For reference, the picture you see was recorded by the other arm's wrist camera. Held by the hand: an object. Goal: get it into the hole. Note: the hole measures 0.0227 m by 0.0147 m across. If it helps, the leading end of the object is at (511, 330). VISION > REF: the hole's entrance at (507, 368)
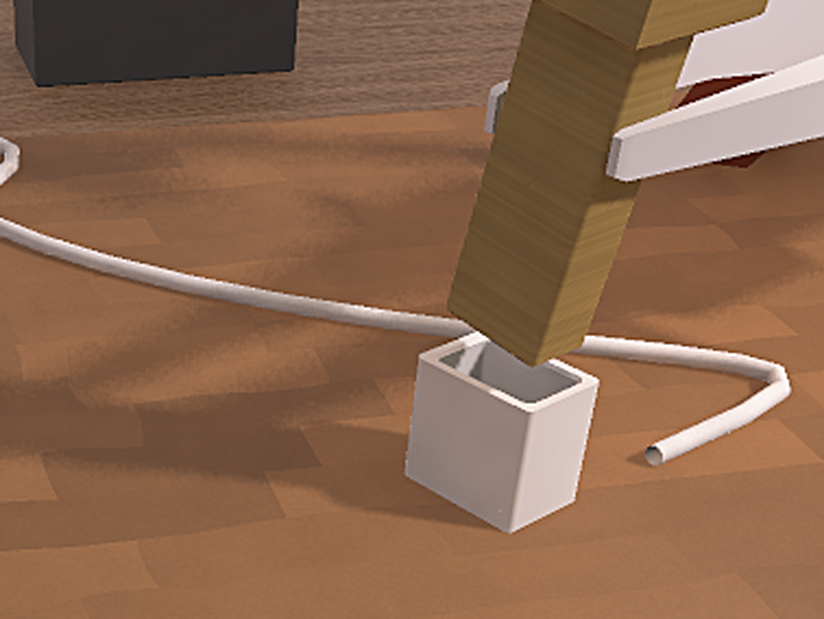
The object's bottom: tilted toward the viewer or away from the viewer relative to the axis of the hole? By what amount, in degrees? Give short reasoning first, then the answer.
If it were straight, the object would be seen about 65° from end-on
It's seen about 60° from end-on
Its top leans 65 - 60 = 5° toward the viewer, so its bottom points away from the viewer
So: 5° away
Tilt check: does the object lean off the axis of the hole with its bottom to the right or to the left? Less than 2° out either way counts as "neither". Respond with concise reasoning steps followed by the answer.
Bottom at (511, 330)
50 mm back along its center line: (597, 63)
If it were straight, that would be at (558, 47)
The difference has a component of 40.8 px to the right
At about 6.36 px/mm, that's 40.8 / 6.36 = 6.4 mm
Its top leans asin(6.4 / 50) = 7° that way, so its bottom points to the left
So: left
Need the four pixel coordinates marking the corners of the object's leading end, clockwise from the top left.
(449, 312), (494, 294), (575, 348), (530, 367)
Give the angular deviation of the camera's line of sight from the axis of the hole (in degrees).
64
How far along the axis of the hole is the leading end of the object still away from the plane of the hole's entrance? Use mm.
7.1 mm
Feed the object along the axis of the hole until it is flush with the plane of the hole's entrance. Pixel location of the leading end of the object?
(506, 365)
